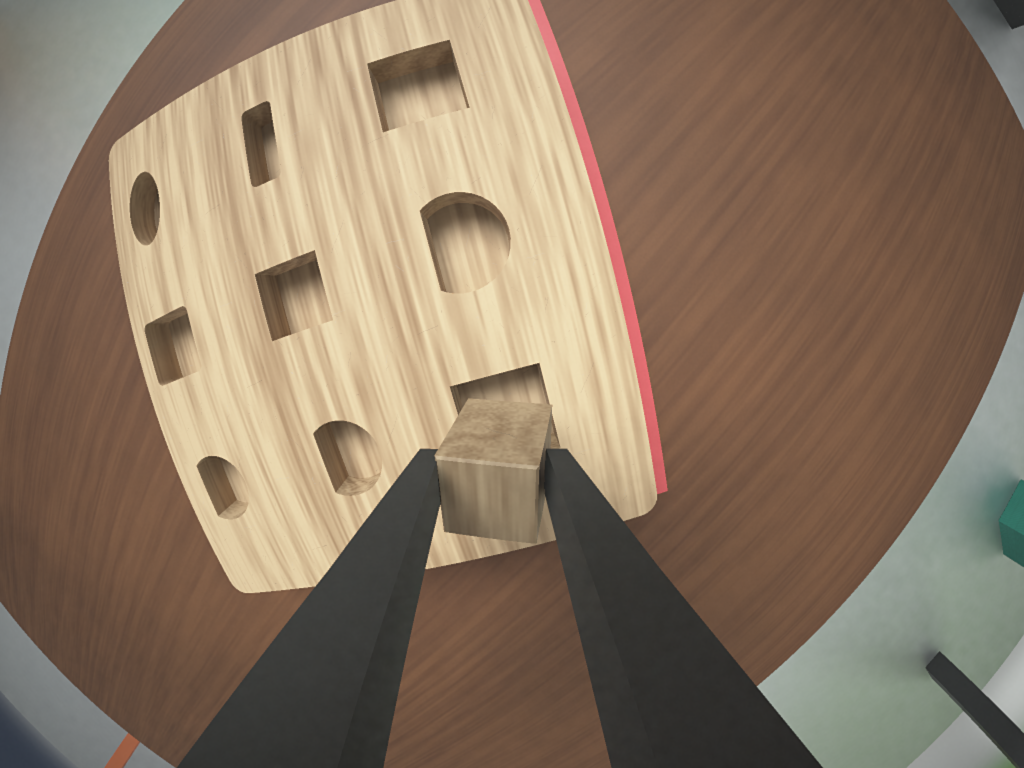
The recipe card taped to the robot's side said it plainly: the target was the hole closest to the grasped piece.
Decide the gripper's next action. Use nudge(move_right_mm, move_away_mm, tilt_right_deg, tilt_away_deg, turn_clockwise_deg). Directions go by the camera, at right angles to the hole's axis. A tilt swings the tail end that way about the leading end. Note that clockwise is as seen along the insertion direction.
nudge(-0.5, -1.3, 14, -12, -15)
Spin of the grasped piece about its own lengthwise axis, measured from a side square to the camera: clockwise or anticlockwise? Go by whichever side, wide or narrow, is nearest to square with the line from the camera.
anticlockwise
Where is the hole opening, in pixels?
(506, 418)
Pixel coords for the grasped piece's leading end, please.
(510, 437)
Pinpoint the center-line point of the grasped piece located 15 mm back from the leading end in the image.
(498, 471)
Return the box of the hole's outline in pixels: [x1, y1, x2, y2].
[449, 362, 560, 470]
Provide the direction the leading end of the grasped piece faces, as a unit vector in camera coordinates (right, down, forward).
[0.18, -0.41, 0.89]
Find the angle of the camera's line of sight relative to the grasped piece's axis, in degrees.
33
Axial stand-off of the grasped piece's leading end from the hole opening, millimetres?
13.7 mm
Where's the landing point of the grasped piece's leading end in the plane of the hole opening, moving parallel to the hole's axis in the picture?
(508, 422)
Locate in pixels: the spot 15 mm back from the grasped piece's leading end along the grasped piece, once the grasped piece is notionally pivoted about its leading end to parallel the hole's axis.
(512, 457)
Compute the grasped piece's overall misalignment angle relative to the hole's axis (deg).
18
